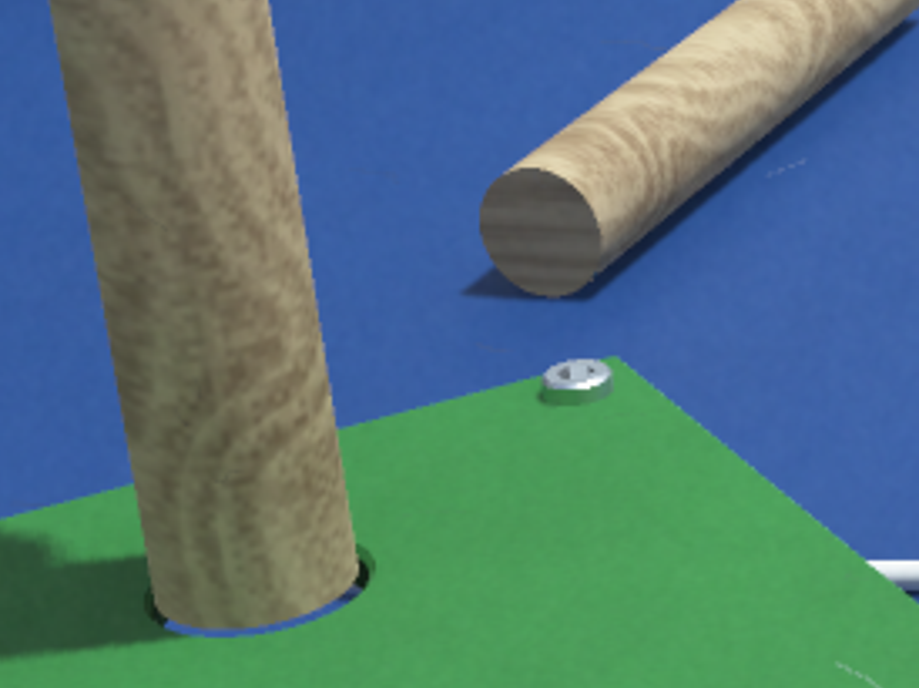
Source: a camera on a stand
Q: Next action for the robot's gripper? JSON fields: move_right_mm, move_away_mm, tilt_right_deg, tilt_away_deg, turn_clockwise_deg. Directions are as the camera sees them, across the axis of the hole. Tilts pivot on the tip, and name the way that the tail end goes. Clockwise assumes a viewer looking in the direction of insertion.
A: {"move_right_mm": 0.2, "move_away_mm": 0.1, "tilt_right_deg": 0, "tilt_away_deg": 0, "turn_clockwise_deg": 0}
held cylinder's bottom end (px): (256, 582)
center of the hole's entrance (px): (259, 583)
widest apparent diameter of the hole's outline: 219 px
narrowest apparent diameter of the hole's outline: 90 px
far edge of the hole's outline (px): (252, 539)
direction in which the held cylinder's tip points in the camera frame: [0.14, 0.95, 0.27]
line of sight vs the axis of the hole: 65.7°
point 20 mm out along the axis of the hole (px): (215, 318)
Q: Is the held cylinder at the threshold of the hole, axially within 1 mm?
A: yes
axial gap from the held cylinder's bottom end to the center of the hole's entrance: 0.02 cm
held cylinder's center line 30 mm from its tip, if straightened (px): (189, 180)
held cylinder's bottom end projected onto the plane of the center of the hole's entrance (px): (257, 584)
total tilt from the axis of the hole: 0.0°
